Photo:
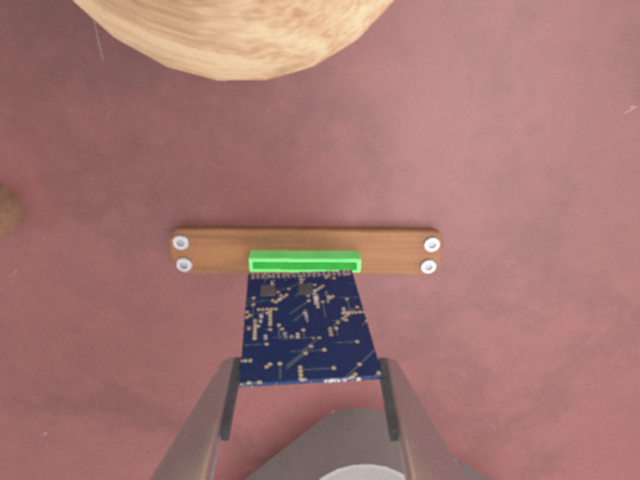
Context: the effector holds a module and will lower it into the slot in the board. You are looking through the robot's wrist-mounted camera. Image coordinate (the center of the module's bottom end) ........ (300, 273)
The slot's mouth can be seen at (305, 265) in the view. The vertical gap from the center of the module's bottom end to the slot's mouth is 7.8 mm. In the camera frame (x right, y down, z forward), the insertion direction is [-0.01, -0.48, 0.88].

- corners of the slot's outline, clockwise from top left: (252, 261), (357, 262), (357, 270), (252, 269)
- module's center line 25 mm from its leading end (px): (304, 311)
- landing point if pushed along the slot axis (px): (300, 262)
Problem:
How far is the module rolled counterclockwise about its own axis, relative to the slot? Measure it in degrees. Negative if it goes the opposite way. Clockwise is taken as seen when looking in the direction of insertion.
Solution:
0
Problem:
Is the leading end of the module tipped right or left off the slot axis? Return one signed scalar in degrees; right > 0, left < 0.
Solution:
-5
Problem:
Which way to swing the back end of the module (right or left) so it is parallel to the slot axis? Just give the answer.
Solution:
left
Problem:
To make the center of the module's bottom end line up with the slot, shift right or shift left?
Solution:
right
